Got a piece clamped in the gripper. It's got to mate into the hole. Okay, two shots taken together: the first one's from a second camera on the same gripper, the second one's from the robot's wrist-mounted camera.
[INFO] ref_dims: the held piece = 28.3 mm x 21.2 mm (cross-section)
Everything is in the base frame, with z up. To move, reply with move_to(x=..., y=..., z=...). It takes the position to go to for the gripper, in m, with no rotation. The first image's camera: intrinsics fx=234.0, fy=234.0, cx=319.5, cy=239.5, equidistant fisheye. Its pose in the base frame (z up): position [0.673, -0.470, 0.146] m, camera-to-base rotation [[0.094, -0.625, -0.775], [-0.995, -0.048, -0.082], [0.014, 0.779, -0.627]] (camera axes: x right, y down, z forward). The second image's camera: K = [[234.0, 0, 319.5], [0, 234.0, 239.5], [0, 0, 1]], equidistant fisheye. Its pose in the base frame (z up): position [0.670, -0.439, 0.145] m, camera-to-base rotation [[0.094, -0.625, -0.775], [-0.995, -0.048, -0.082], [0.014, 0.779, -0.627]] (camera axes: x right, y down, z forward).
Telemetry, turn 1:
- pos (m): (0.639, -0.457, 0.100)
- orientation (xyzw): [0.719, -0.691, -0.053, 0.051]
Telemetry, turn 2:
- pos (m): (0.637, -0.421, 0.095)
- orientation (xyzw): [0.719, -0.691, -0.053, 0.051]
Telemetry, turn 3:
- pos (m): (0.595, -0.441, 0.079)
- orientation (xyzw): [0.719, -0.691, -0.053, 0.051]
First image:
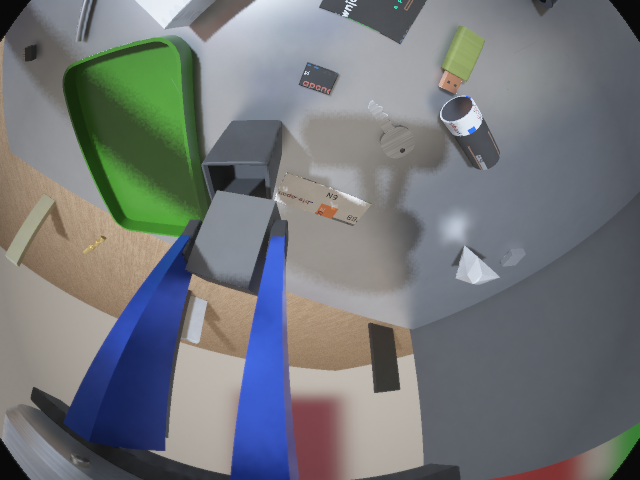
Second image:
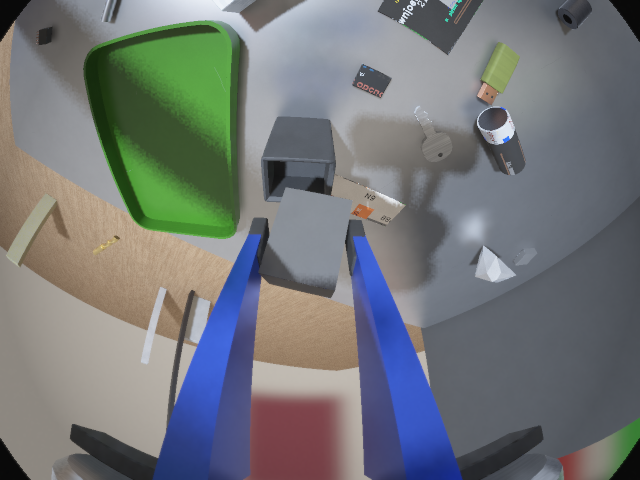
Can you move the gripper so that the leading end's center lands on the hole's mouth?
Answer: move_to(x=0.596, y=-0.431, z=0.064)

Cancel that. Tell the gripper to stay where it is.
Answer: move_to(x=0.595, y=-0.441, z=0.079)

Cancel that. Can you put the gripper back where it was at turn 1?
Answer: move_to(x=0.639, y=-0.457, z=0.100)

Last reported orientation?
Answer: [0.719, -0.691, -0.053, 0.051]
